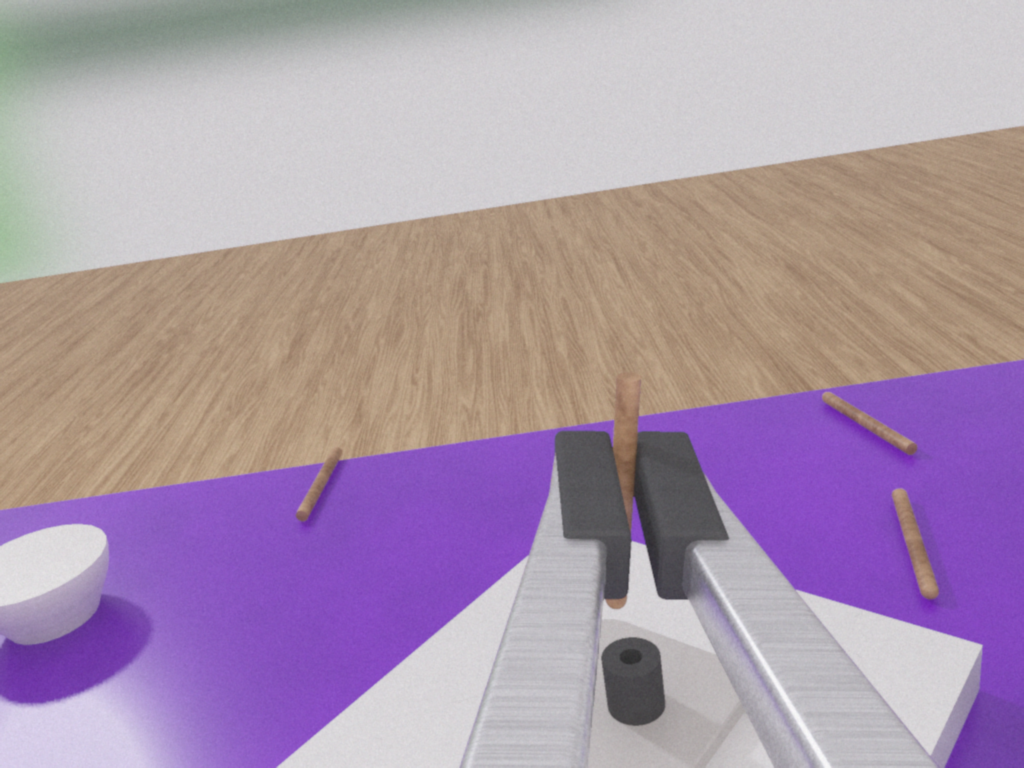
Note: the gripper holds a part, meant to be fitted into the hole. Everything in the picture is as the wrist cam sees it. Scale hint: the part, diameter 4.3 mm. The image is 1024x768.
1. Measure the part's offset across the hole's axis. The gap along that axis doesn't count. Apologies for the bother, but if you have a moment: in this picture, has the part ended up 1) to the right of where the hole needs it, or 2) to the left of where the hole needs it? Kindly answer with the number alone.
2

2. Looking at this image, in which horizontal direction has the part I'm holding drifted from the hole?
To the left.

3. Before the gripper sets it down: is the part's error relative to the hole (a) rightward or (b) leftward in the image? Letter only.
b

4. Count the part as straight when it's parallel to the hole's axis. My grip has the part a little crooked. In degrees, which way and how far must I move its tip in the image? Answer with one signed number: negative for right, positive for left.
-8°

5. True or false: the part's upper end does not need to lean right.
true

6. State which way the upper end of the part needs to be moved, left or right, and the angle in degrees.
Left, 8 degrees
